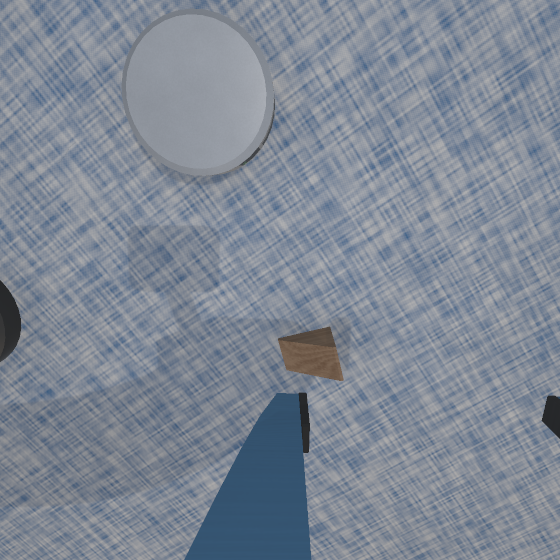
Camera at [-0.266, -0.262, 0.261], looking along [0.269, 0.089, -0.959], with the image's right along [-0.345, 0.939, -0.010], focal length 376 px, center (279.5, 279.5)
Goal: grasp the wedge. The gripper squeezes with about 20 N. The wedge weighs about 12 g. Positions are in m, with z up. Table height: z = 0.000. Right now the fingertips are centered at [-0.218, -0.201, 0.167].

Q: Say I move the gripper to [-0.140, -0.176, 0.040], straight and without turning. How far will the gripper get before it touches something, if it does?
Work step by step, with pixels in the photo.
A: Path of the gripper's tip: [424, 406] to [338, 397]
Height above the table: 0.167 m to 0.040 m
Nothing is in the way.
Answer: All the way
